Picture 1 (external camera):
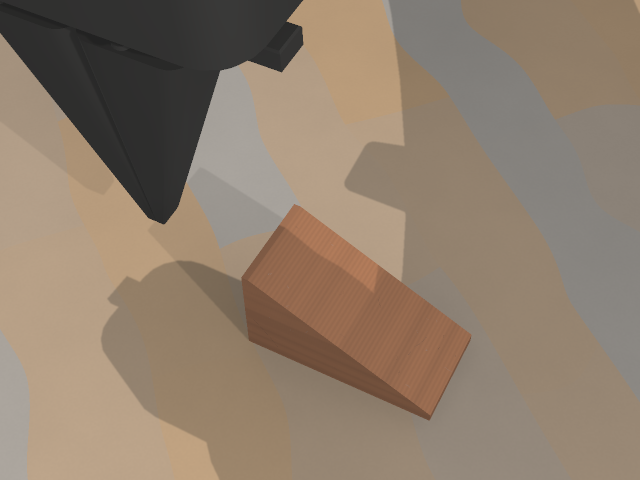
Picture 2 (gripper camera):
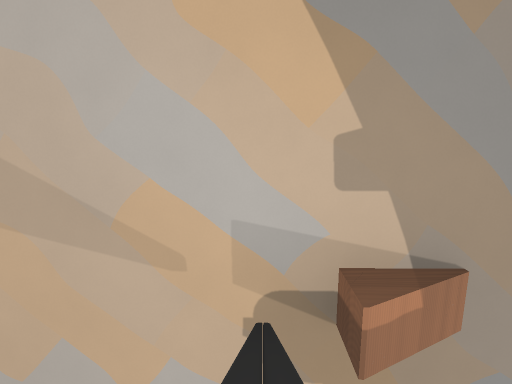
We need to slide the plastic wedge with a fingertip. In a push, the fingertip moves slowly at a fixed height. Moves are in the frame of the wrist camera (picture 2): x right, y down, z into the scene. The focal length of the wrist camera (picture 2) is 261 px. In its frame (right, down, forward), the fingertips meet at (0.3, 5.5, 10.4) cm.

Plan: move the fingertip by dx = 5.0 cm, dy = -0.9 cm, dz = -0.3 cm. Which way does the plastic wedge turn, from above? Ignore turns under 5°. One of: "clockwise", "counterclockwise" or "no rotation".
clockwise

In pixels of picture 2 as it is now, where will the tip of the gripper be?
(392, 311)

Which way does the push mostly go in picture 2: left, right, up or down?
right

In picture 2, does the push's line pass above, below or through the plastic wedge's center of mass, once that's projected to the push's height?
Above it
